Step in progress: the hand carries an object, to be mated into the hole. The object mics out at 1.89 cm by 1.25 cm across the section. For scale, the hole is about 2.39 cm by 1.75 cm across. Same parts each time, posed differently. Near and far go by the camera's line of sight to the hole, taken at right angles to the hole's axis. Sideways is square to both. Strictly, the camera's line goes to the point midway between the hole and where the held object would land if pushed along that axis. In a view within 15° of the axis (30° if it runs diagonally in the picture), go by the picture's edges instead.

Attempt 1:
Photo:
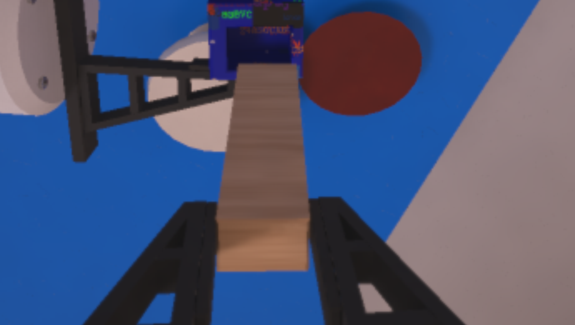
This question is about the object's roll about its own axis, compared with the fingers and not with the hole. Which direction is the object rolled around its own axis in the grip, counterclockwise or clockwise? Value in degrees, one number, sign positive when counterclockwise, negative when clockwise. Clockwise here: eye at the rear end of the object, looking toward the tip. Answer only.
-0.1

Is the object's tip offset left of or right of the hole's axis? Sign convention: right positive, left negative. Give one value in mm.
2

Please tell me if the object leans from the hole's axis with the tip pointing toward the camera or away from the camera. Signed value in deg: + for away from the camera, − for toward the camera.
3.7

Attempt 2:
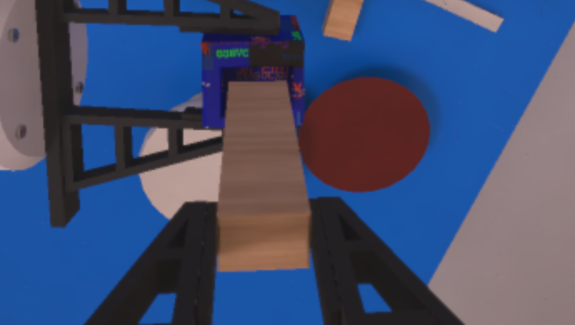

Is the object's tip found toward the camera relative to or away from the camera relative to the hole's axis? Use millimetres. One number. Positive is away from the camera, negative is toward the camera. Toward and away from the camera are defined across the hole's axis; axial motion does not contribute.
0

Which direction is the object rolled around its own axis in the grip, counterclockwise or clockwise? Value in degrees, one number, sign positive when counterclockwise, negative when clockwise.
0.0

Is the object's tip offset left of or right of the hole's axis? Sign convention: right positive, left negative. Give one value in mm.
0

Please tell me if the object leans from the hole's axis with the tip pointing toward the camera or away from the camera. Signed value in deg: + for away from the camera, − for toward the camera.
0.1

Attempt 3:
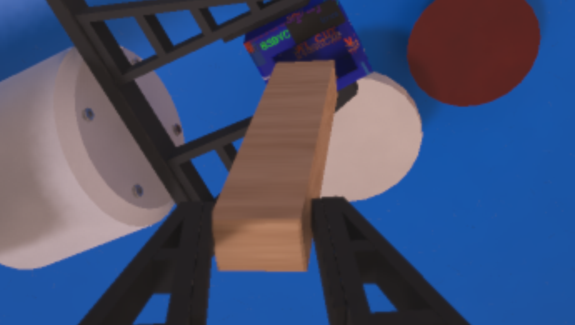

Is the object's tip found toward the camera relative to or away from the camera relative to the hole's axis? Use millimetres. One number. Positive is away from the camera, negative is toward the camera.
1

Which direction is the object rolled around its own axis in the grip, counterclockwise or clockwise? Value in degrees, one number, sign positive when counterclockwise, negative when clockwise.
7.4

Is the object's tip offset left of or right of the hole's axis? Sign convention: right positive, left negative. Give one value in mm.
-3

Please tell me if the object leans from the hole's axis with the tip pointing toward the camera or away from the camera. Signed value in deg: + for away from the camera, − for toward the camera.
-3.0

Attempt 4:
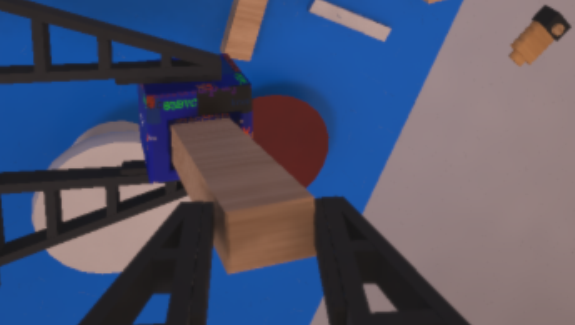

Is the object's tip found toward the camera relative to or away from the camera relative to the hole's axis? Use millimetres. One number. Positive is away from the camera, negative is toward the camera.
-2

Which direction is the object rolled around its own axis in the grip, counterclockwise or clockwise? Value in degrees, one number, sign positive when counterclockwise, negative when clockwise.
2.5

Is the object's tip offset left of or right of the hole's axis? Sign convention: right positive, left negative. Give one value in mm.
-1

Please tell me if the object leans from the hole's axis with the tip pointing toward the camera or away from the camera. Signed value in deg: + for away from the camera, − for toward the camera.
9.2

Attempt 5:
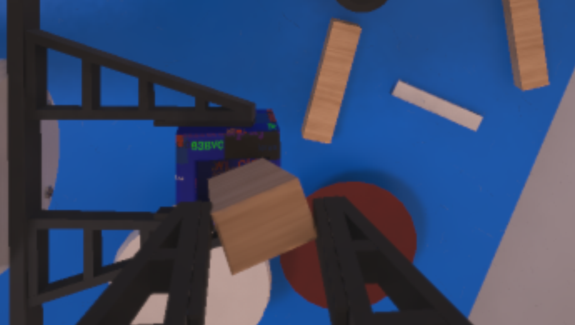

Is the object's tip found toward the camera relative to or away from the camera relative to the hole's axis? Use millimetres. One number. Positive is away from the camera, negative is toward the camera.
0

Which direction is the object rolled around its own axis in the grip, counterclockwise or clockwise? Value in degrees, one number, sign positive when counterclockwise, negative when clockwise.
19.5

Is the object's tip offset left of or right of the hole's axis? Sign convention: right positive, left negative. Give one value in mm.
3

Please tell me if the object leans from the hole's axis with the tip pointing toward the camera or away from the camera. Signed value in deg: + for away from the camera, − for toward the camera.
12.3

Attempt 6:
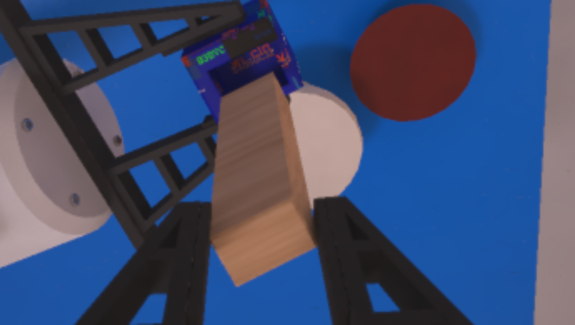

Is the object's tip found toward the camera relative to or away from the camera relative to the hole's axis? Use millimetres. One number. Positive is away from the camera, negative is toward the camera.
1

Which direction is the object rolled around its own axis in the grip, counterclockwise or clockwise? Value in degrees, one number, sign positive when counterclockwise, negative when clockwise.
26.5

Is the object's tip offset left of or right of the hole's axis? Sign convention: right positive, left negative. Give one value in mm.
2

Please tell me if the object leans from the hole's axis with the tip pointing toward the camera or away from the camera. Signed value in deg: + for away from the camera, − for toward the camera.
0.6

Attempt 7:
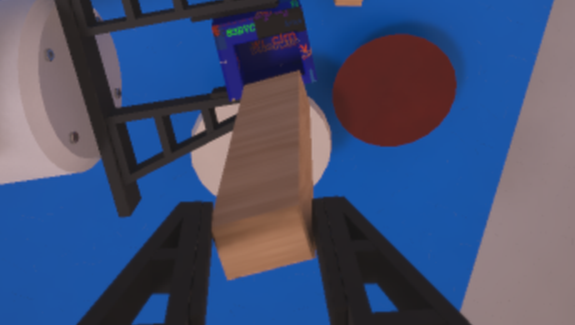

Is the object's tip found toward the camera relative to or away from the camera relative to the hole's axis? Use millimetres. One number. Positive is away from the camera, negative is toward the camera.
2

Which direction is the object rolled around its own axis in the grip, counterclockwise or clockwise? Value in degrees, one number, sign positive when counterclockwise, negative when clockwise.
16.8

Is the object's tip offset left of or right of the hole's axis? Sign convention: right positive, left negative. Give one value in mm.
1

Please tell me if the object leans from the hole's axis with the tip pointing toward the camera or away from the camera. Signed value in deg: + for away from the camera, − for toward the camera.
-0.4

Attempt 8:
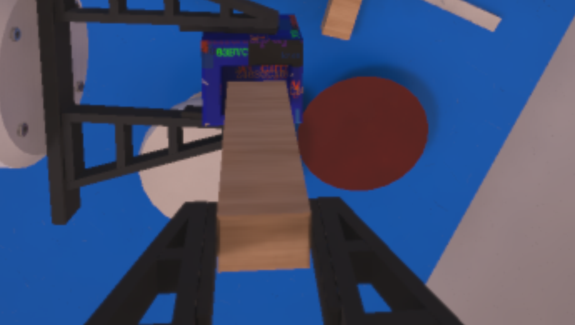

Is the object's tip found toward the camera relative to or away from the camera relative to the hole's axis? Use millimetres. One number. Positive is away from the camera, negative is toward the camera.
0

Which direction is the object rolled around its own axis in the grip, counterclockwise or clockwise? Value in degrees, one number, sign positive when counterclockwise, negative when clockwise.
0.0

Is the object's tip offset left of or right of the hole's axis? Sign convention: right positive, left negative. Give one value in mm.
0

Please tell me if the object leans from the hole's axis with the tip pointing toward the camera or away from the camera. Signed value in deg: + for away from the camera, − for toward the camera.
0.0
